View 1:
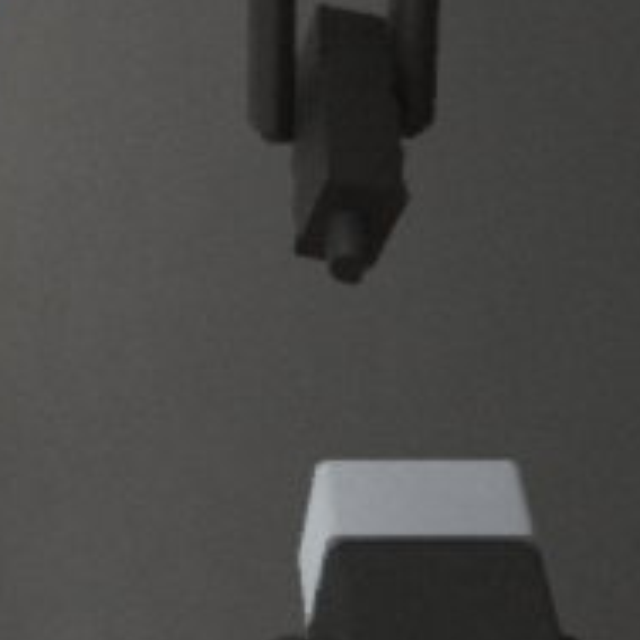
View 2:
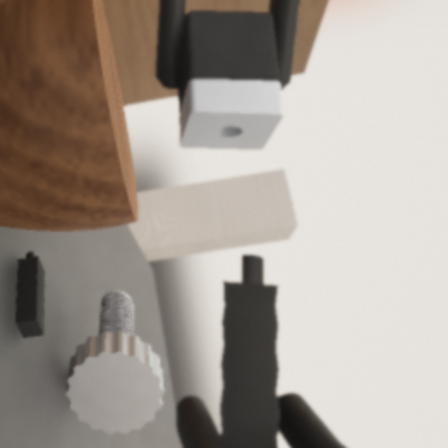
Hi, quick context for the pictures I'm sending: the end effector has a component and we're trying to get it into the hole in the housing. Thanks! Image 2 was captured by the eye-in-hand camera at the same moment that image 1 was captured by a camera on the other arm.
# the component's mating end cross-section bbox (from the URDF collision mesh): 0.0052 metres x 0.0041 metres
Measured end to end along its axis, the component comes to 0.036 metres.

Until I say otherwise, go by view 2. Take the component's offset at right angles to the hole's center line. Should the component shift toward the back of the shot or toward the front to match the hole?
Toward the back

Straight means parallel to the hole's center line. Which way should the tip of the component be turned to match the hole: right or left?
Left

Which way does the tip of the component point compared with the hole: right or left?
Right

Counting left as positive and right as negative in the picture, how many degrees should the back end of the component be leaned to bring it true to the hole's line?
-5°

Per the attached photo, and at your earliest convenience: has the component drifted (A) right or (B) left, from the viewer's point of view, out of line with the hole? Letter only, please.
A

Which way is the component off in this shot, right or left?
It's off to the right.
